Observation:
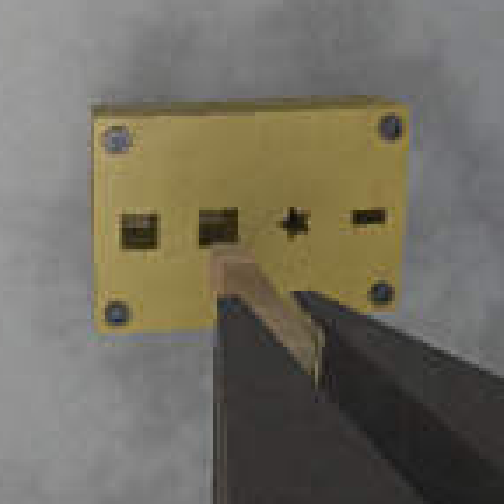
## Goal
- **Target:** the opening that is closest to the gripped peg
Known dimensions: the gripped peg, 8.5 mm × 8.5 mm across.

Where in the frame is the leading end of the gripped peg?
[225, 259]

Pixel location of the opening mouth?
[219, 228]

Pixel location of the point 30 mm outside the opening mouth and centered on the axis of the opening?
[245, 267]

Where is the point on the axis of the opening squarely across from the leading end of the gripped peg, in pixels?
[223, 234]

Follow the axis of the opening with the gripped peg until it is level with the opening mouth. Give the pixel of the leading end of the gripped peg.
[221, 252]

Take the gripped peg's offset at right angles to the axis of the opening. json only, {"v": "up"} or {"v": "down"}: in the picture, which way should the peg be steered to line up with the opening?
{"v": "up"}
